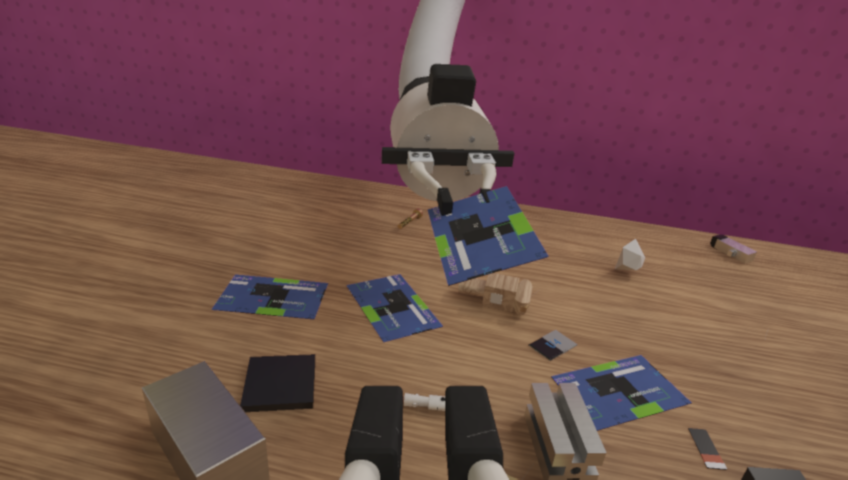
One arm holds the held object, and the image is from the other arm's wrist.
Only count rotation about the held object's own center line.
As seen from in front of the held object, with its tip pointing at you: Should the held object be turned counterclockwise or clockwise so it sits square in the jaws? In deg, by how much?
clockwise, 19°

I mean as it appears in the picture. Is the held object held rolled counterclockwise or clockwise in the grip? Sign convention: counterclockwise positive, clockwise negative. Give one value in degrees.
19

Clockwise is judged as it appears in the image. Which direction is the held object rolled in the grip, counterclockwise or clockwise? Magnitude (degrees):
counterclockwise, 19°

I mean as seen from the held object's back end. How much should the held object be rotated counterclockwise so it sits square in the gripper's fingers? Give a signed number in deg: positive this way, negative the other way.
19
